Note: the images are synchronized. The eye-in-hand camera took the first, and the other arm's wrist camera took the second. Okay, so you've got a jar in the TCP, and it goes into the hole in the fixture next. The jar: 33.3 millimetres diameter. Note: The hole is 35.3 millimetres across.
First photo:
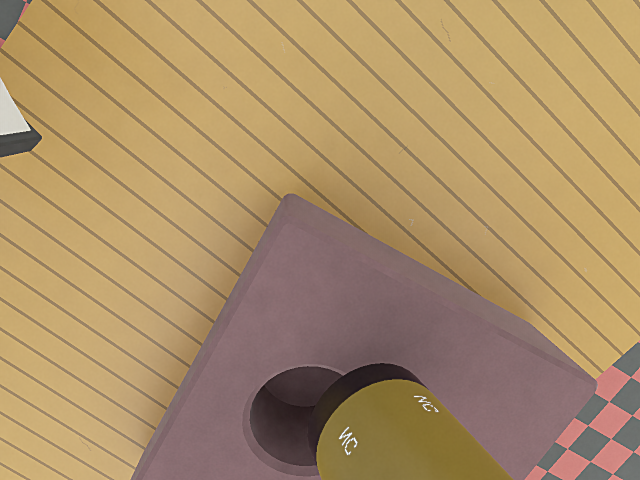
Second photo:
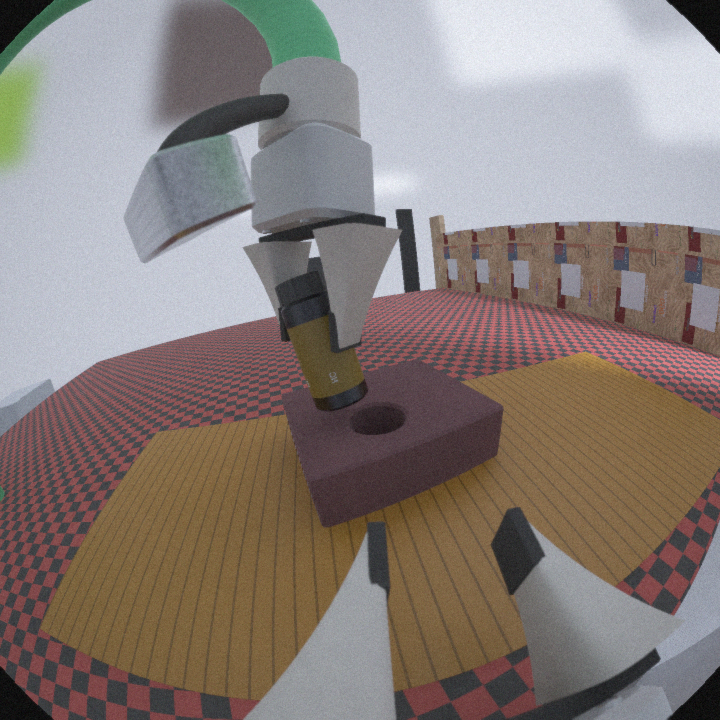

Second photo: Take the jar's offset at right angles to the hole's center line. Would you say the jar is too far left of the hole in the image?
Yes

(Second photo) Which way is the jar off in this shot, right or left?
It's off to the left.

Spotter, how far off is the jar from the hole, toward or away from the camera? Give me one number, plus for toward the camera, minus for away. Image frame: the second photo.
-1.8 mm

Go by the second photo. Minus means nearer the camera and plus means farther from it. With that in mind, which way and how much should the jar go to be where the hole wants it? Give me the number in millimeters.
-1.8 mm

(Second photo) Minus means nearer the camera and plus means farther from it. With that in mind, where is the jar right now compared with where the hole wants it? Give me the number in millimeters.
+1.8 mm

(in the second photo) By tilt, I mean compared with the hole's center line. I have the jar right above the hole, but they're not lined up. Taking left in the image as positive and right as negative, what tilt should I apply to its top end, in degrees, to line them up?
-11°

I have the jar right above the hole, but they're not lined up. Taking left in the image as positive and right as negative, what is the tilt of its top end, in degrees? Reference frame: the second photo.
11°

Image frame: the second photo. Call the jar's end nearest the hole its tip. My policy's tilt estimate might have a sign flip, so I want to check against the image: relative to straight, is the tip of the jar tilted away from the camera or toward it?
The tip is tilted toward the camera.

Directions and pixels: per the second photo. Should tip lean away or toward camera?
away
